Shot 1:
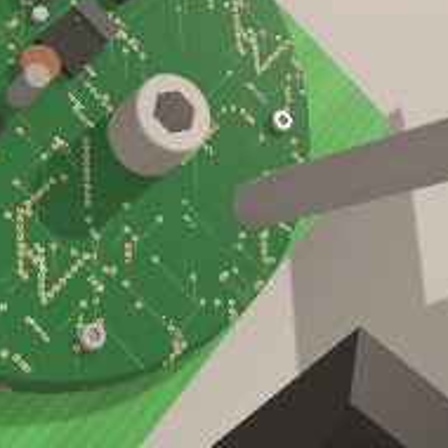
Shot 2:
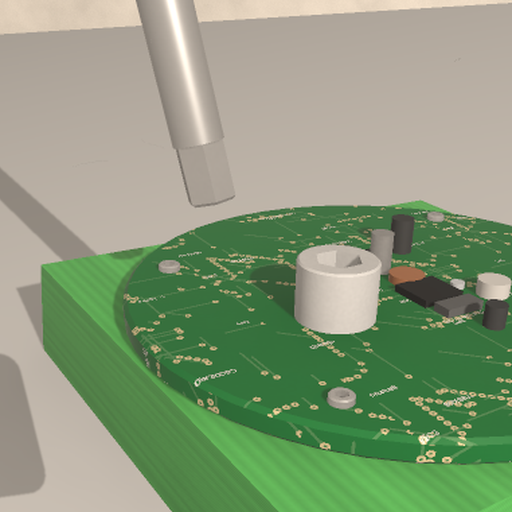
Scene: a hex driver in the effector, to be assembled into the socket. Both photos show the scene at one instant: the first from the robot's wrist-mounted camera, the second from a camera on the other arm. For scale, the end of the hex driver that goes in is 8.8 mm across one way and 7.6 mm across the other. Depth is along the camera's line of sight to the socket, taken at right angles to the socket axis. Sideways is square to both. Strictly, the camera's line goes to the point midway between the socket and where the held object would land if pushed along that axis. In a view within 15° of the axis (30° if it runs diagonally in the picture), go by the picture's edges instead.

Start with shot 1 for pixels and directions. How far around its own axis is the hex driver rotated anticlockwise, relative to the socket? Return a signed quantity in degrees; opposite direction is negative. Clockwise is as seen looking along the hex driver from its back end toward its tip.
+12
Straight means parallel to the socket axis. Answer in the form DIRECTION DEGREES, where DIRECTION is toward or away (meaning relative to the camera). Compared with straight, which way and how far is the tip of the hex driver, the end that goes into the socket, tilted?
away 11
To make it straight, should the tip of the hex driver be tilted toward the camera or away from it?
The tip should be tilted 11° toward the camera.
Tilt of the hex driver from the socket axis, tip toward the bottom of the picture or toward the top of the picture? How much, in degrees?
9° up
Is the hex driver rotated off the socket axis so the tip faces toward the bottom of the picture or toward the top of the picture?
Up
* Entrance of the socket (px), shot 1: (174, 111)
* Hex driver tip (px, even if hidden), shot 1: (251, 204)
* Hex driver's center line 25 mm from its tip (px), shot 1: (321, 184)
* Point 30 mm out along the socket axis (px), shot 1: (254, 40)
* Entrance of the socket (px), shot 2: (339, 259)
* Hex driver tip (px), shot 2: (212, 201)
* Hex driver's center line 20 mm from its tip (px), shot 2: (183, 79)
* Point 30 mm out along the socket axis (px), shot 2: (351, 87)
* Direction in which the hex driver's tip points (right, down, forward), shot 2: [0.18, 0.90, 0.39]
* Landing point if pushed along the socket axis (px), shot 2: (213, 260)
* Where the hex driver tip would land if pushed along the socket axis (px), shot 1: (221, 226)
